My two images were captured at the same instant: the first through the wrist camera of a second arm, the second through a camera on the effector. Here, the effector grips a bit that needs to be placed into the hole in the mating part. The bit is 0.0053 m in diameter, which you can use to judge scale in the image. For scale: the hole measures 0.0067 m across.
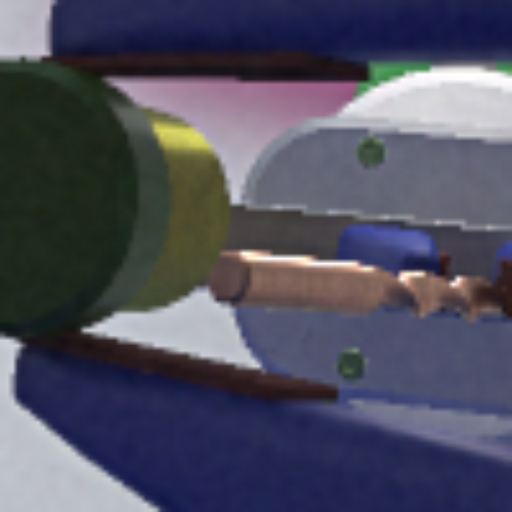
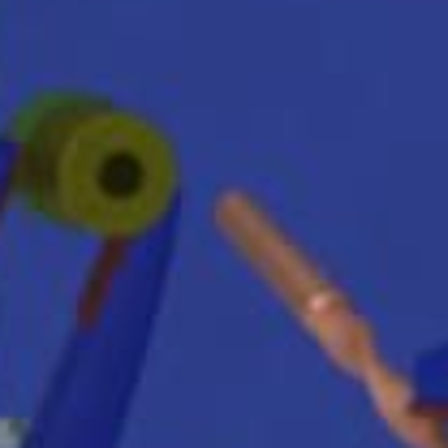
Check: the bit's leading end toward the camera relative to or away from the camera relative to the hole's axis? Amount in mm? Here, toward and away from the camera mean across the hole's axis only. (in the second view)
away, 5 mm

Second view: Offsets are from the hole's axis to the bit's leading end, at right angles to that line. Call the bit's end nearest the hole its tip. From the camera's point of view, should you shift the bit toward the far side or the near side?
The near side

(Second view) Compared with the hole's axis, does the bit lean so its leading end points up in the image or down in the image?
up

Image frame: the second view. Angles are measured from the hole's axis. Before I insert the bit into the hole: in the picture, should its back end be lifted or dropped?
Lifted
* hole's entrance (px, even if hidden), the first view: [137, 210]
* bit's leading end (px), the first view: [225, 277]
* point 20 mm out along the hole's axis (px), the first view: [220, 219]
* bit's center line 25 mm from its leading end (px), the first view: [356, 289]
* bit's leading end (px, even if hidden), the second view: [233, 209]
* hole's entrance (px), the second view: [120, 175]
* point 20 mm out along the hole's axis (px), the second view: [182, 197]
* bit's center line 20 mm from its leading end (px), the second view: [303, 286]
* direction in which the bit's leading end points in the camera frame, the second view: [-0.27, -0.56, 0.78]
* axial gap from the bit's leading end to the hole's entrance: 23 mm
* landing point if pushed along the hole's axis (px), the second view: [157, 183]
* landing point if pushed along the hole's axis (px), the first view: [130, 275]
